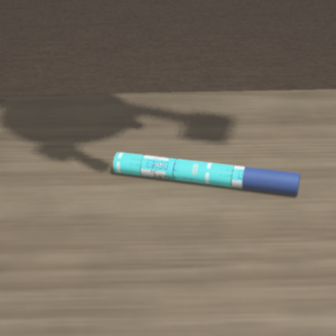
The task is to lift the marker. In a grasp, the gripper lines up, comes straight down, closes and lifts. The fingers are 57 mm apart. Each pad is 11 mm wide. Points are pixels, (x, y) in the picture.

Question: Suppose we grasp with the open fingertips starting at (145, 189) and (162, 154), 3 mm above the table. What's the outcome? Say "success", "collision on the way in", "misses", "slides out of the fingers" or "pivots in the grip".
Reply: success
